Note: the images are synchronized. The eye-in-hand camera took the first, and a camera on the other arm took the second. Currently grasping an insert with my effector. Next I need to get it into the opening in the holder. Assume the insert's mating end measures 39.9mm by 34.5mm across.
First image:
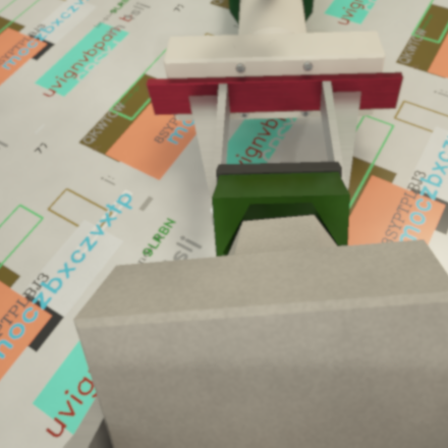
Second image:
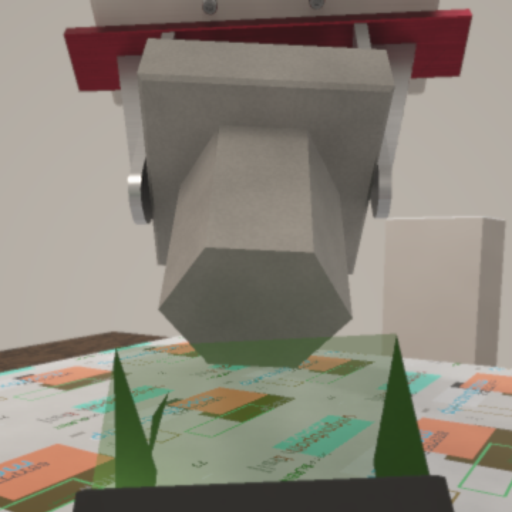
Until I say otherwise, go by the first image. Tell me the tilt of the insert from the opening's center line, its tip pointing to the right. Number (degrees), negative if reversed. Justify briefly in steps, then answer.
Tip at (284,272)
50 mm back along its center line: (281,402)
If it were straight, that would be at (294,406)
The difference has a component of 12.7 px to the left
At about 5.35 px/mm, that's 12.7 / 5.35 = 2.4 mm
Its rear end leans asin(2.4 / 50) = 3° that way, so its tip points to the right
So: 3
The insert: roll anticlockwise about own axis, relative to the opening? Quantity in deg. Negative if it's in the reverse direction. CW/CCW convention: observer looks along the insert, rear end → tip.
5
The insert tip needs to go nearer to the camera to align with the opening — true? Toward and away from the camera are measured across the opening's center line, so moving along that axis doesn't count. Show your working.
The first image: tip at (284,272), opening at (281,251)
The second image: tip at (255,314), opening at (260,411)
Let g be the gap along the axis, d the offset away from the first image's camera, and s the offset to the right in the first image
s ≈ 0.5 mm
In the first image it looks 6.3 mm out along the axis: 0.45 g + 0.89 d = 6.3
In the second image it looks 19.9 mm out along the axis: 0.82 g - 0.57 d + 0.01 s = 19.9
Solving: g = 21.6 mm, d = -3.8 mm
So: no
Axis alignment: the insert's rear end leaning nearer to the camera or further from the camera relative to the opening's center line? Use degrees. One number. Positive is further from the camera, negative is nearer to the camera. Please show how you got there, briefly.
Tip at (284,272)
50 mm back along its center line: (281,402)
If it were straight, that would be at (294,406)
The difference has a component of 3.6 px nearer to the camera
At about 4.14 px/mm, that's 3.6 / 4.14 = 0.9 mm
Its rear end leans asin(0.9 / 50) = 1° that way, so its tip points further from the camera
So: -1
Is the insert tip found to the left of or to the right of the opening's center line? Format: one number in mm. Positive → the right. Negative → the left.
0.5
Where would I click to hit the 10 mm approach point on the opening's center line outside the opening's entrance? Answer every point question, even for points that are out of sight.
(282,265)
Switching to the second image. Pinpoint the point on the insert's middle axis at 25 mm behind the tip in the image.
(258,235)
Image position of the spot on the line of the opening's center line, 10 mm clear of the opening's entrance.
(259,369)
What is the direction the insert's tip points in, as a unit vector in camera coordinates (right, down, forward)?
[-0.03, 0.76, -0.65]
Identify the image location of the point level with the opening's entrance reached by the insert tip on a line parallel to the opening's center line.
(257,399)
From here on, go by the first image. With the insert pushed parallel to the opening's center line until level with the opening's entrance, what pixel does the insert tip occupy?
(282,241)
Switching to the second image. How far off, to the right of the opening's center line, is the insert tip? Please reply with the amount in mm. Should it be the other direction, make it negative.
-0.4
